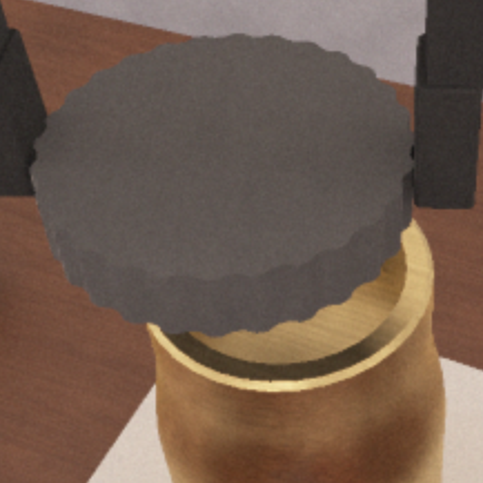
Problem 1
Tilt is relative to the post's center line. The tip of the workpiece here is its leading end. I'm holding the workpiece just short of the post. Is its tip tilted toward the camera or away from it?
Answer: Toward the camera.
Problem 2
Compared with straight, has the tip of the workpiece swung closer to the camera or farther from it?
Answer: closer
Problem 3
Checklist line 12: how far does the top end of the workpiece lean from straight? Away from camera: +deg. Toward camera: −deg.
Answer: 1.7°
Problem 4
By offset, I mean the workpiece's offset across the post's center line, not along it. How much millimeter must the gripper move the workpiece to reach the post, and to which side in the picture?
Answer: 7.5 mm to the right
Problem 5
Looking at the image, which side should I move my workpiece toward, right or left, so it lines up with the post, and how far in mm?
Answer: Right, 7.5 mm
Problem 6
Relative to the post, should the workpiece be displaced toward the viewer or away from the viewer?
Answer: Away from the viewer
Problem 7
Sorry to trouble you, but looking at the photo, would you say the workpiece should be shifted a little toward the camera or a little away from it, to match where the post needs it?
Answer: away
